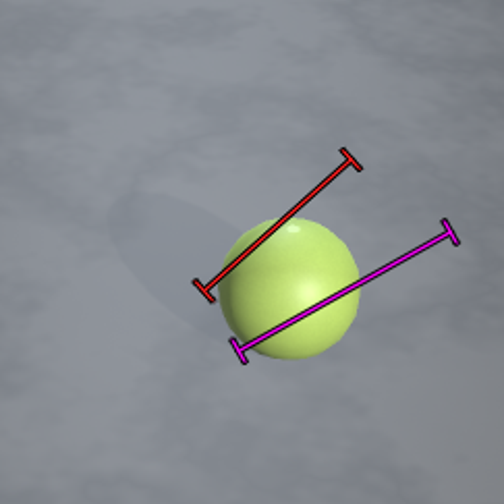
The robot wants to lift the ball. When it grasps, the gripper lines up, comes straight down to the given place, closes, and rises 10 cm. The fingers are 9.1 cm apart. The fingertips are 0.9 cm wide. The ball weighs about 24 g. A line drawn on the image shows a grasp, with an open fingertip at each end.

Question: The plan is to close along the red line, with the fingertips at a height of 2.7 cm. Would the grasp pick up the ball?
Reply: No.
